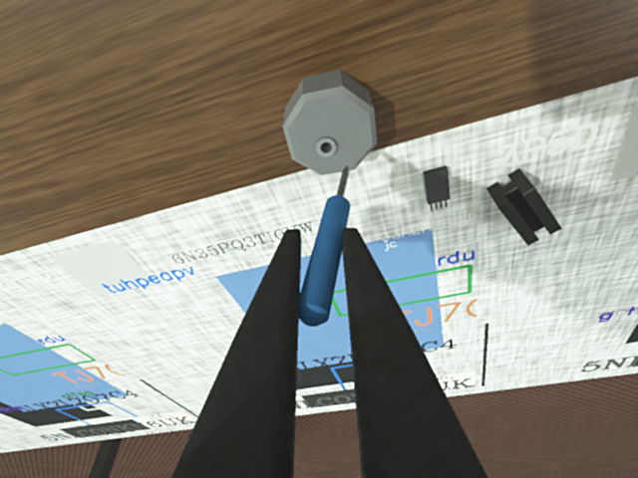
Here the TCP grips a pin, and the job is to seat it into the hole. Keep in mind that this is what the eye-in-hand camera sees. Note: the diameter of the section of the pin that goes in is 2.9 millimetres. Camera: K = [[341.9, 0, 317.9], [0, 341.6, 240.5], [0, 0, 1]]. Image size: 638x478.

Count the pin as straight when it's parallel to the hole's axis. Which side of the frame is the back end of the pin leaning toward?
Left
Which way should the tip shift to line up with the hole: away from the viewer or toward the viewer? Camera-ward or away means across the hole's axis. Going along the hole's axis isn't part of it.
toward
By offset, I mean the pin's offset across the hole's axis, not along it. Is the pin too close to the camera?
No.
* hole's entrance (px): x=326, y=147
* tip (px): x=347, y=165
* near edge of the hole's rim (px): x=325, y=142
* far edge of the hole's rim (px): x=326, y=153
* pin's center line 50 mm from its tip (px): x=325, y=258
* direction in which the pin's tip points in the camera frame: [0.19, -0.69, 0.70]
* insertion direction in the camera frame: [-0.01, -0.69, 0.72]
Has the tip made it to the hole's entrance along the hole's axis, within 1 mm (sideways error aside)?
no
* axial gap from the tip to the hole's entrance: 6 mm
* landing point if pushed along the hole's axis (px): x=346, y=157
